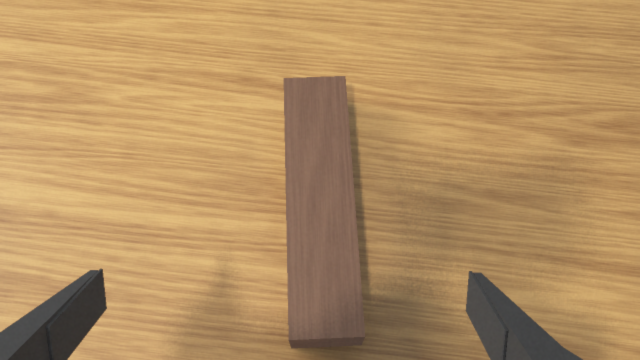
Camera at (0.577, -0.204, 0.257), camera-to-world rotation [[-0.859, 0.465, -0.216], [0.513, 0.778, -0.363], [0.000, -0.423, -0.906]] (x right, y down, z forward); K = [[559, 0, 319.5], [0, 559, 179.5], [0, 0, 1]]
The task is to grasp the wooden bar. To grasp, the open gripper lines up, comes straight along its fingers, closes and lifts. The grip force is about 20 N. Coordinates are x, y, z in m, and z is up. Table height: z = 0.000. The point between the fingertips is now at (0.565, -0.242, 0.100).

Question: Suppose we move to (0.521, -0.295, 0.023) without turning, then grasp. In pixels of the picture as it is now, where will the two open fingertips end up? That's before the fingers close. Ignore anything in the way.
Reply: (211, 184) and (434, 185)

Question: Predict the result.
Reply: It's held firmly, and lifts cleanly.
